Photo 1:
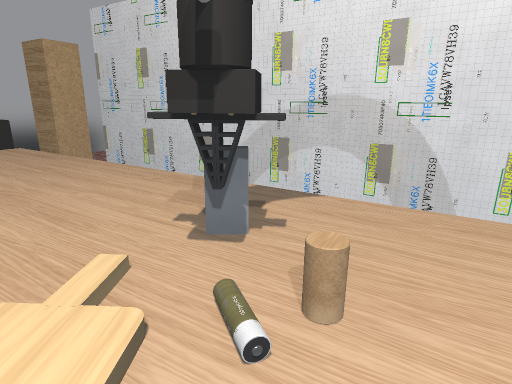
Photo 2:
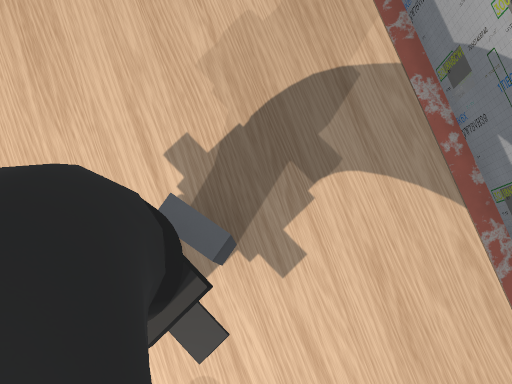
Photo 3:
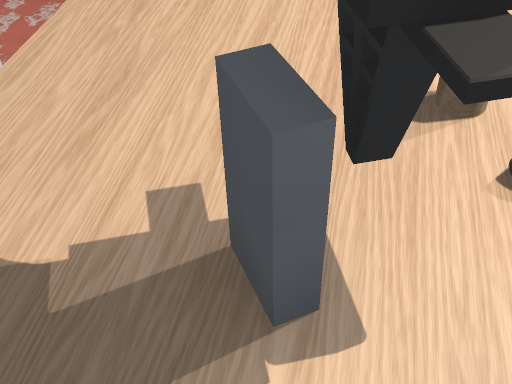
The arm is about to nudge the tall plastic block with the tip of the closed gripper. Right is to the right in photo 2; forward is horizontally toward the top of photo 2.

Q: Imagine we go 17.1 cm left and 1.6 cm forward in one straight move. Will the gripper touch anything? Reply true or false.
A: false
